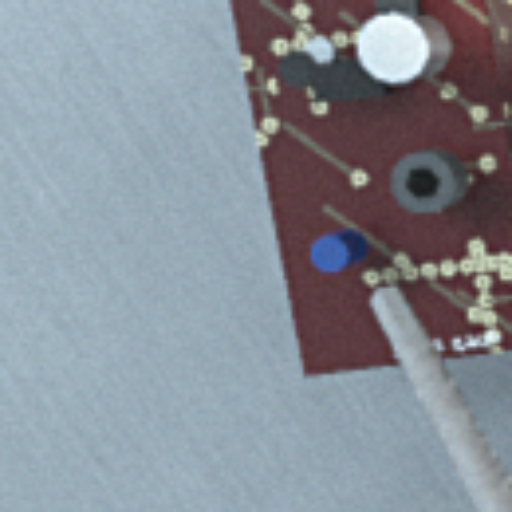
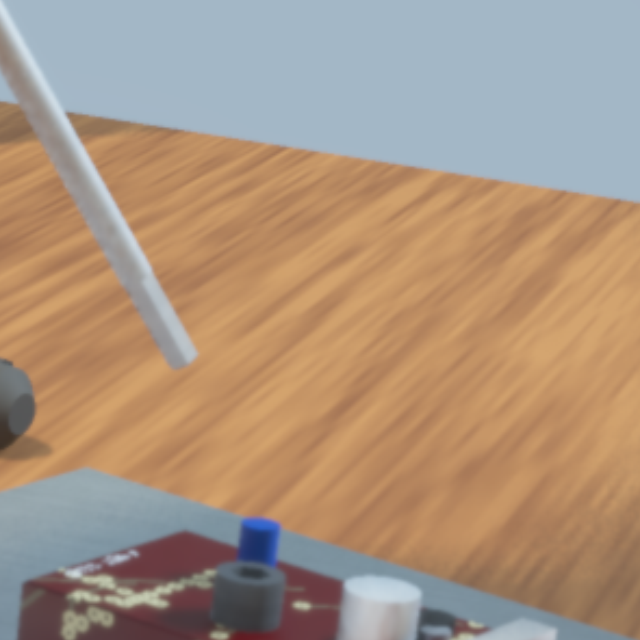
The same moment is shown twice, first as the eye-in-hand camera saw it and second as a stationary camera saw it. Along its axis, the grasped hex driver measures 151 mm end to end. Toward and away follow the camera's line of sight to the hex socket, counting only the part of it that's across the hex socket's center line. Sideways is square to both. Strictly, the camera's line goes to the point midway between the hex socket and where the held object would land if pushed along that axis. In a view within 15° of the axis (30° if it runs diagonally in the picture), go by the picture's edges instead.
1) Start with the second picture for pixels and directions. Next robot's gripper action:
Swing the grasped hex driver's rear end 32° right and 13° farther from the camera, pivoting on its tip. Turn it 6° counterclockwise, as seen from its rear end. Move the grasped hex driver 8.7 mm right and 4.2 mm closer to the camera. Then push it straight in.

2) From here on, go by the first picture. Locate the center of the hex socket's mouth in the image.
(422, 183)

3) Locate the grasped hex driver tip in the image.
(387, 298)

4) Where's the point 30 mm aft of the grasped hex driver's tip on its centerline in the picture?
(467, 444)

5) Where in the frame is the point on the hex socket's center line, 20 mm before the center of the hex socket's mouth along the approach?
(352, 206)

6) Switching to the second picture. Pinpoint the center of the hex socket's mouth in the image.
(250, 573)

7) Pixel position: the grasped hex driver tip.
(184, 361)

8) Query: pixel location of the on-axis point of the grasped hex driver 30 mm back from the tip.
(36, 100)

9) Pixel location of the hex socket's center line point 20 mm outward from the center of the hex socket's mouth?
(275, 373)

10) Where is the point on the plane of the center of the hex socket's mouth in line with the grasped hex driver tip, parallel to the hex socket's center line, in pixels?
(162, 549)

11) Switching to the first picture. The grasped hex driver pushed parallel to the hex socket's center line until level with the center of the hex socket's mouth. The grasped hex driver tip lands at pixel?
(450, 267)
